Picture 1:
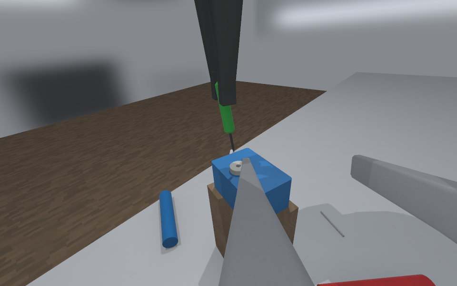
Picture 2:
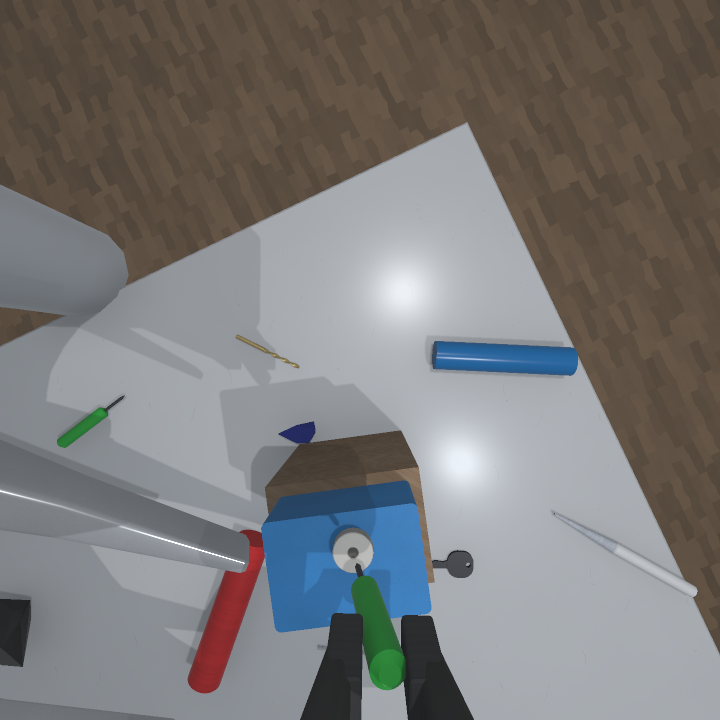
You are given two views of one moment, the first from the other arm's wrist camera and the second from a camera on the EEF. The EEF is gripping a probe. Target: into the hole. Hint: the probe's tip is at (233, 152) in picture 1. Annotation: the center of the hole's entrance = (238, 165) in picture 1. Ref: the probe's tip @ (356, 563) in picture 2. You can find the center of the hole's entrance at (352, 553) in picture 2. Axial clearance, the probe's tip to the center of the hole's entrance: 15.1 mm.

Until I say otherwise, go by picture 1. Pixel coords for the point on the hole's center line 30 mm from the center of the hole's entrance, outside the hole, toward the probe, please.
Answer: (237, 138)
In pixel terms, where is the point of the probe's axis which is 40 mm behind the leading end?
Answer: (225, 111)
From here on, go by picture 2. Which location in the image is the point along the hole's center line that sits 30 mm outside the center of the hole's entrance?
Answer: (349, 592)
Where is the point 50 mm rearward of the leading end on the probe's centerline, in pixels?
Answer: (379, 638)
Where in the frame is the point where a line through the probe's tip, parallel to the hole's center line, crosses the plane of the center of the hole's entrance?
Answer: (357, 546)
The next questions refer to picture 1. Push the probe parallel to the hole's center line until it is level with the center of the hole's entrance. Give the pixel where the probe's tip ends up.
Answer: (234, 165)
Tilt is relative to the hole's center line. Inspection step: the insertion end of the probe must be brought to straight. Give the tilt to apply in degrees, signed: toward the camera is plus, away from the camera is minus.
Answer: -6°
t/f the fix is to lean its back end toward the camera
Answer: true
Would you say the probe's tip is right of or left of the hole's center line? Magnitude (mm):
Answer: left, 4 mm
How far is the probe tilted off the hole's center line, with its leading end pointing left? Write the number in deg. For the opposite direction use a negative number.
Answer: -7
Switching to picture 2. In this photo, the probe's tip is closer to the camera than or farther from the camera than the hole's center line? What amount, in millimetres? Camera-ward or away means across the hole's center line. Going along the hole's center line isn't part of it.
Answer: closer, 3 mm
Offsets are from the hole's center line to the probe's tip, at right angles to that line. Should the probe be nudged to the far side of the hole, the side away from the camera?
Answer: Yes
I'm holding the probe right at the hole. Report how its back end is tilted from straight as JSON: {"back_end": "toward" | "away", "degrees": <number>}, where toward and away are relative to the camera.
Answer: {"back_end": "toward", "degrees": 5}
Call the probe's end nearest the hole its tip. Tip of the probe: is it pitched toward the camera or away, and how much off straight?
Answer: Away, 5°
